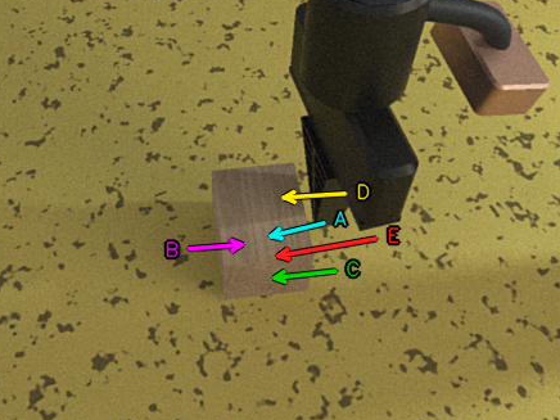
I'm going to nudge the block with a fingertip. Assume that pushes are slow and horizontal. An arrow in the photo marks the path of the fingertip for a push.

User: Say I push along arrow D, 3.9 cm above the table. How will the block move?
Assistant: It slides, and turns counterclockwise by about 15° (seen from above).
